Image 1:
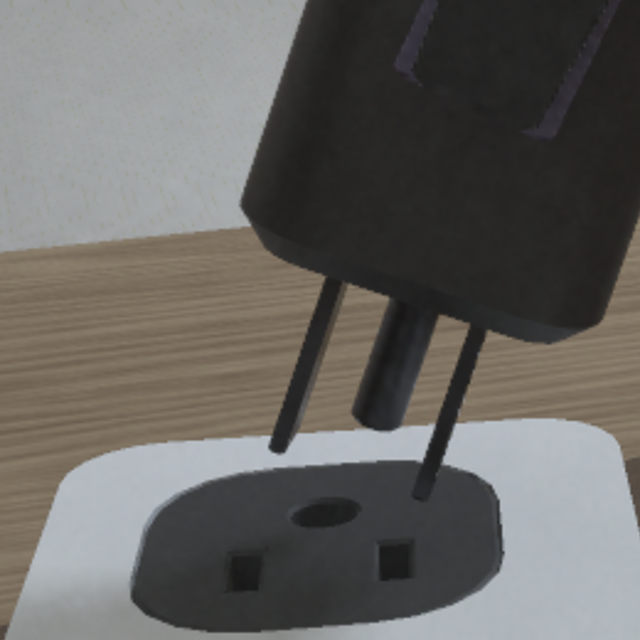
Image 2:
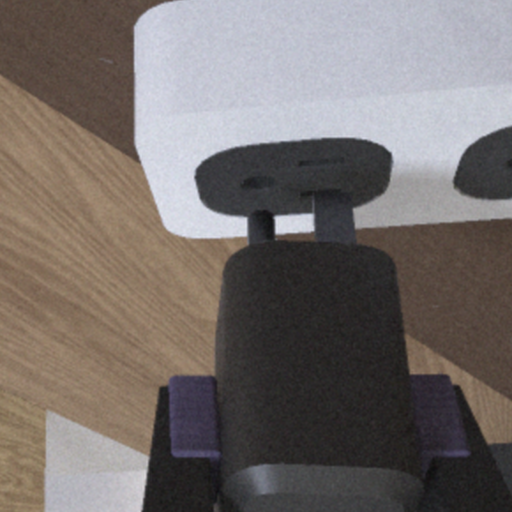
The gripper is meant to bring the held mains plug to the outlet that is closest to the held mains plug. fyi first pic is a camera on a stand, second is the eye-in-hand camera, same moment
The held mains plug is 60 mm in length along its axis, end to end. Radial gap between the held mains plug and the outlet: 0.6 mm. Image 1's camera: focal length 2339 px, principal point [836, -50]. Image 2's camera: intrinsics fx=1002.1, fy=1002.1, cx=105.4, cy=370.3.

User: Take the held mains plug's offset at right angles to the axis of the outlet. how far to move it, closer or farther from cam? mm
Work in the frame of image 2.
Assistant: farther, 3.9 mm
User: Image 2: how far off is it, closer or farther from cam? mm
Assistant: closer, 3.9 mm
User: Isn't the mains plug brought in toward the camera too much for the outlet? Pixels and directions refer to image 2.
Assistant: Yes
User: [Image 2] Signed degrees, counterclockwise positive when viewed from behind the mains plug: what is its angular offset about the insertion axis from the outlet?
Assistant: -9
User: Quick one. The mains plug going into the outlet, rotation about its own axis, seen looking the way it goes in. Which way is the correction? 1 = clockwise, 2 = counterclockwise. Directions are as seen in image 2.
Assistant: 2
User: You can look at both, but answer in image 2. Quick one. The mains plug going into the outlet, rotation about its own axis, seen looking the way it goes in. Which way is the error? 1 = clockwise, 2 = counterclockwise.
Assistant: 1
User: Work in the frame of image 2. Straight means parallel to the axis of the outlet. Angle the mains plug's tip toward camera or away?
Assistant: toward
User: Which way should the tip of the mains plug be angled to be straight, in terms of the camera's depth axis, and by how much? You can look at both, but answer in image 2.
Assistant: Toward the camera, 20°
